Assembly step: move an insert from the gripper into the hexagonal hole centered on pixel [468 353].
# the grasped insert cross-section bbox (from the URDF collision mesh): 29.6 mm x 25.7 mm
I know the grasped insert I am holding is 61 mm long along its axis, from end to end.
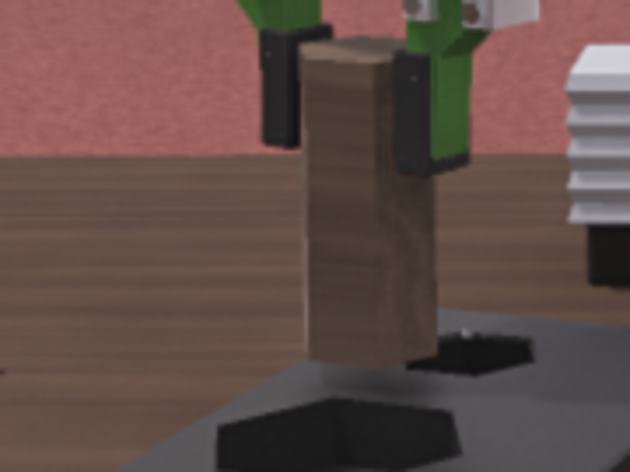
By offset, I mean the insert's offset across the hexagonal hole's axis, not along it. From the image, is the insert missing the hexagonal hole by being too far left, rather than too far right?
Yes

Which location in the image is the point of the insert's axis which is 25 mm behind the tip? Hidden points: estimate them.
(368, 226)

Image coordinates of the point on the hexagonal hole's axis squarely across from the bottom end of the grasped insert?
(468, 328)

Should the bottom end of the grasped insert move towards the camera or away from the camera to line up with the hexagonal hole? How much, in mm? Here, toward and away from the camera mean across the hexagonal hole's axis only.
Can't tell exactly from this view: probably between 3 mm away and 13 mm away. A closer look or another angle would help.

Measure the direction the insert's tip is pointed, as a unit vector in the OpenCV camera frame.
[0.00, 0.99, 0.12]

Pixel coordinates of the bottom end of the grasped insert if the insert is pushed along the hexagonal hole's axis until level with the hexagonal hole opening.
(371, 372)

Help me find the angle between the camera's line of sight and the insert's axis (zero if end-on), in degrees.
73

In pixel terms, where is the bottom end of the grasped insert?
(370, 346)

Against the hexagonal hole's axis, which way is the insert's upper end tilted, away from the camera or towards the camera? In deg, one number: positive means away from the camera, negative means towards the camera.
-1

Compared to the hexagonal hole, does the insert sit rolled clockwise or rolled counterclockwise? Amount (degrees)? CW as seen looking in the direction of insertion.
3° counterclockwise

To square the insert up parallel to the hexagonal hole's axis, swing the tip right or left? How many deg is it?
1° right
